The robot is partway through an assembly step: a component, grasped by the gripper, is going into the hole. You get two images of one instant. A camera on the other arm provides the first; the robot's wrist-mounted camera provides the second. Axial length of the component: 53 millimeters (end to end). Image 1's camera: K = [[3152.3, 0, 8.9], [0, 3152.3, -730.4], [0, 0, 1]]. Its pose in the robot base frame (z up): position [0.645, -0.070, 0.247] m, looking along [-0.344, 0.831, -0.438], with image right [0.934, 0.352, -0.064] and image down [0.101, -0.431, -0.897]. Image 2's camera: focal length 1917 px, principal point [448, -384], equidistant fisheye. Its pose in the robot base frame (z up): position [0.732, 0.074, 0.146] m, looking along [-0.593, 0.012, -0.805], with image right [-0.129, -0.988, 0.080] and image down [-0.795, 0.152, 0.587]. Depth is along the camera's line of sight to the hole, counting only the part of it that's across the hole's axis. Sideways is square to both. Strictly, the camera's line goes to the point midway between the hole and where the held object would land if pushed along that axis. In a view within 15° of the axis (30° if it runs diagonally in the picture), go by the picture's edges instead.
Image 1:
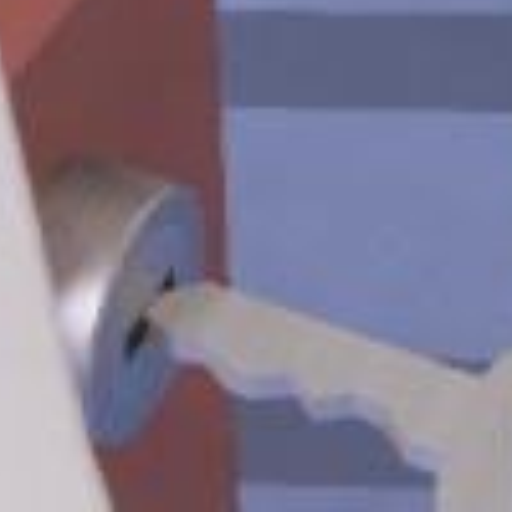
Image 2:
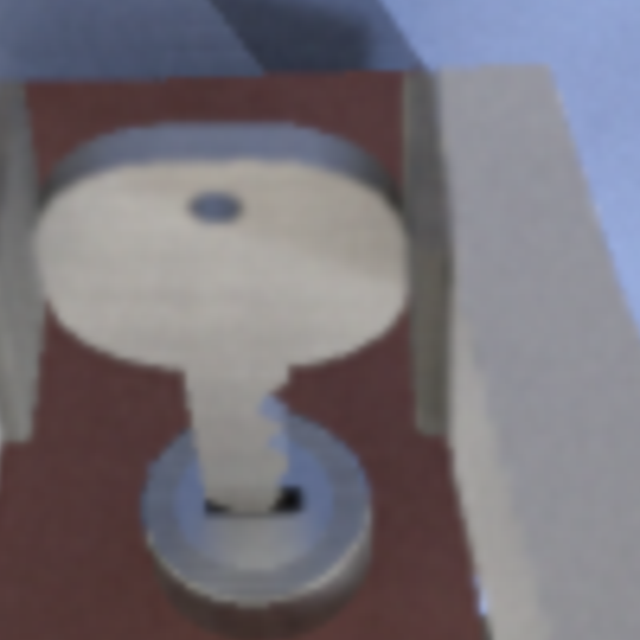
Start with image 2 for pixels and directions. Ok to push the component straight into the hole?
Yes. It's lined up and straight, so slide it straight in.
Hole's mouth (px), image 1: [150, 315]
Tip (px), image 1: [151, 315]
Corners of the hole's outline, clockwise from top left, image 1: [173, 265], [175, 292], [125, 366], [124, 339]
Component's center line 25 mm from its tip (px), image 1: [449, 422]
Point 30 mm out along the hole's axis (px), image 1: [510, 442]
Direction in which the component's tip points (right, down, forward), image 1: [-0.87, -0.17, 0.46]
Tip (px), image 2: [254, 501]
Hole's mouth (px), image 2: [254, 501]
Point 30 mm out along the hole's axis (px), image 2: [229, 325]
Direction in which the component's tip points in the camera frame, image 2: [-0.02, 0.81, 0.58]
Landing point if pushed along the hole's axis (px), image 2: [254, 502]
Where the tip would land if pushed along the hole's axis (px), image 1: [150, 314]
